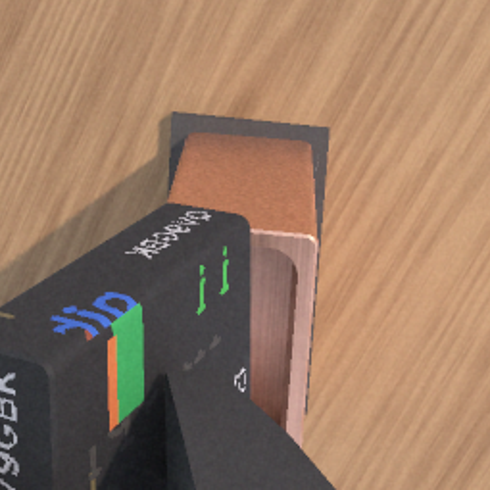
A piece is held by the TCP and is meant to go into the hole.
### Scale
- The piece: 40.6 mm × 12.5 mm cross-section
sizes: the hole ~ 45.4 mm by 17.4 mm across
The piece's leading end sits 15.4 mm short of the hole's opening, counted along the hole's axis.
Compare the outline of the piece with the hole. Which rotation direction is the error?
Counterclockwise

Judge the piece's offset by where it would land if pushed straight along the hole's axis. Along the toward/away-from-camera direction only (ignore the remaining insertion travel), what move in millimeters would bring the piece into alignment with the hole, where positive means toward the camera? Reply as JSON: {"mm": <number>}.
{"mm": -13}

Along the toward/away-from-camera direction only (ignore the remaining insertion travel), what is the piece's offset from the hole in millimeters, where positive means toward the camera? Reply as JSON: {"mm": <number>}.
{"mm": 13}

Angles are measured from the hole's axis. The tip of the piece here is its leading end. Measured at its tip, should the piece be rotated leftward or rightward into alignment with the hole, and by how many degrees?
Leftward, 22°

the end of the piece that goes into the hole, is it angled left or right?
right
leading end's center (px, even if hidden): [207, 356]
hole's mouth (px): [227, 391]
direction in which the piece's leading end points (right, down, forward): [0.54, -0.17, 0.82]
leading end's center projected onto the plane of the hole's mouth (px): [214, 305]
